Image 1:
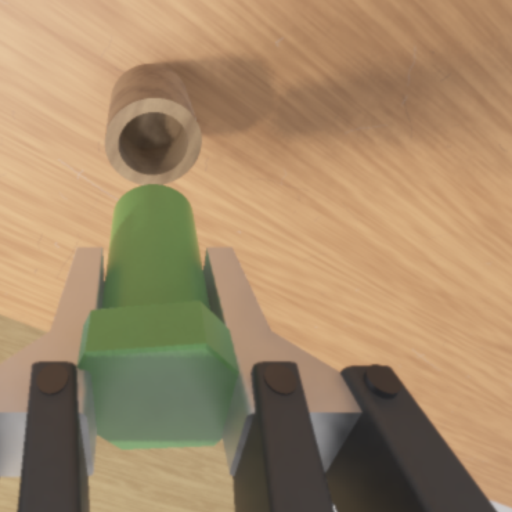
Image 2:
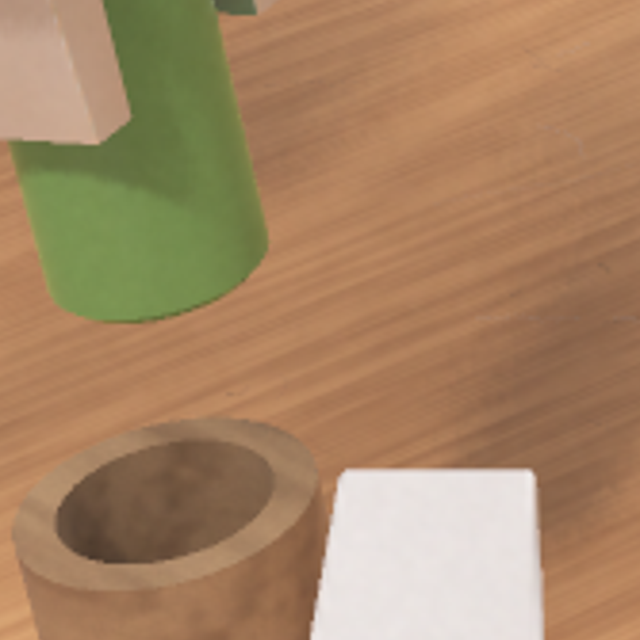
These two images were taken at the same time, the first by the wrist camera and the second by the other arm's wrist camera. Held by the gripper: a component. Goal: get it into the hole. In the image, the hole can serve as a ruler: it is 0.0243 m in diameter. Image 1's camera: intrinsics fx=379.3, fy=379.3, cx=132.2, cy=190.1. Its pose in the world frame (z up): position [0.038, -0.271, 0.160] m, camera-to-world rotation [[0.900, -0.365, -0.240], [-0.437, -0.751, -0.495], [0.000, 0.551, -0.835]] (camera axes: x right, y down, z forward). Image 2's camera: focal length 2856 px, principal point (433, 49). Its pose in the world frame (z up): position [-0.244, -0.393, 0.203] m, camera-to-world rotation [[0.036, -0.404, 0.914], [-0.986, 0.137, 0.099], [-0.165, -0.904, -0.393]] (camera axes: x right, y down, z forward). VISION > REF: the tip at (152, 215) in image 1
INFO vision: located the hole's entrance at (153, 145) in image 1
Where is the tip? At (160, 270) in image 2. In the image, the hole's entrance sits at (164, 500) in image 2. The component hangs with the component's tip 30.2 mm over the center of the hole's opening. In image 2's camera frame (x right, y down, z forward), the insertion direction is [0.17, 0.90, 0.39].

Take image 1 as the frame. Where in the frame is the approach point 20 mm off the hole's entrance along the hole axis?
(156, 174)

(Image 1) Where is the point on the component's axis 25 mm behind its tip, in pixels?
(154, 279)

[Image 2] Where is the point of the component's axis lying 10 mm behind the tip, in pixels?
(139, 185)

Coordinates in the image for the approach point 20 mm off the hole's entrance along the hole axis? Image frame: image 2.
(126, 341)

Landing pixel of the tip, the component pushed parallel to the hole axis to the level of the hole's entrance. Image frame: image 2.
(218, 515)

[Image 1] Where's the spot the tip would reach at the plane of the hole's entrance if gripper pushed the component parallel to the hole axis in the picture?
(149, 164)

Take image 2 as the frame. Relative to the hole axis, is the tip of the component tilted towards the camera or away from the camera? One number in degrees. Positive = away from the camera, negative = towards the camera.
1

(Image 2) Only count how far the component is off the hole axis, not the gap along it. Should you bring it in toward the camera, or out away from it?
Out away from it

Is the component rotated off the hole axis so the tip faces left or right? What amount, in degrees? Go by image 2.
1° right

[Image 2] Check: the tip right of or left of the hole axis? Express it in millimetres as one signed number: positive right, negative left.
5.2

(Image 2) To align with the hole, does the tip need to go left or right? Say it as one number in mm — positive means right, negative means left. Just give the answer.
-5.2

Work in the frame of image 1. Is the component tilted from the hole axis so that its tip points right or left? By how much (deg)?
2° right

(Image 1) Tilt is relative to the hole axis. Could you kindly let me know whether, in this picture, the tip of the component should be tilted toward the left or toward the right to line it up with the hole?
The tip should be tilted toward the left.

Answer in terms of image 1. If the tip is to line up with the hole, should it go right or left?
right
